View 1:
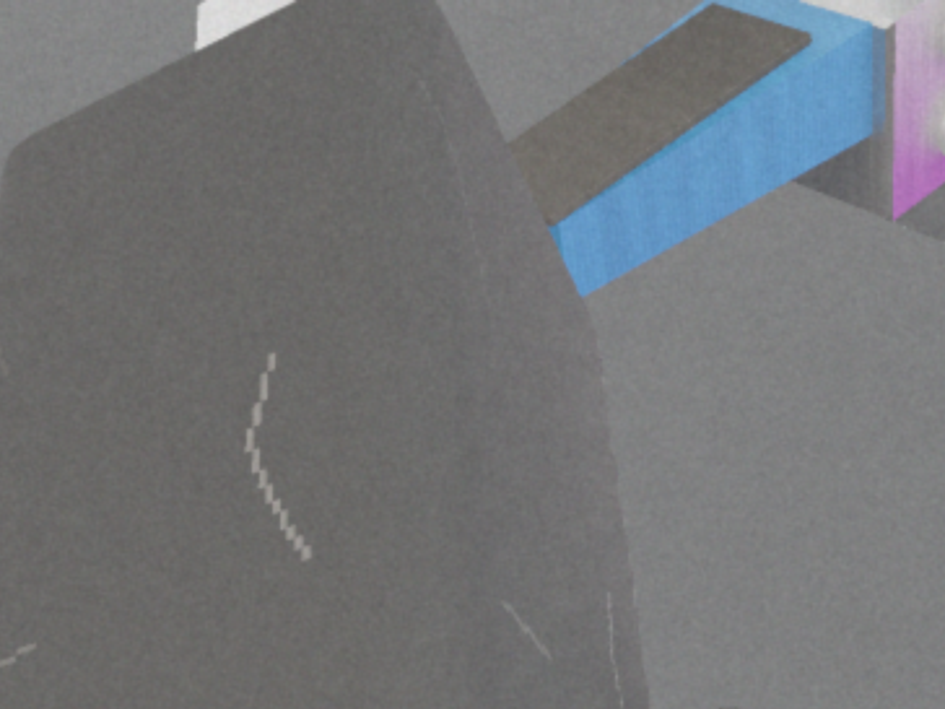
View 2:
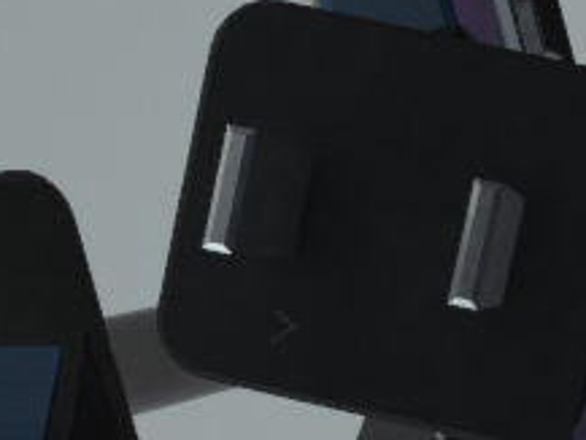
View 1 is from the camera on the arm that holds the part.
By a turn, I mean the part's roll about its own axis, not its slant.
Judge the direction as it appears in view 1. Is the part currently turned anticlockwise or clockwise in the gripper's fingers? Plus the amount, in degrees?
anticlockwise, 28°

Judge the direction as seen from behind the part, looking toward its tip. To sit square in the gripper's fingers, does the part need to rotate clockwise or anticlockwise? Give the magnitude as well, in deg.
clockwise, 28°

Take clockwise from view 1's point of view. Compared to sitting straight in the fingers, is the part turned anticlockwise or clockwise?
anticlockwise

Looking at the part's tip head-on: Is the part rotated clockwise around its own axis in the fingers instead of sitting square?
yes
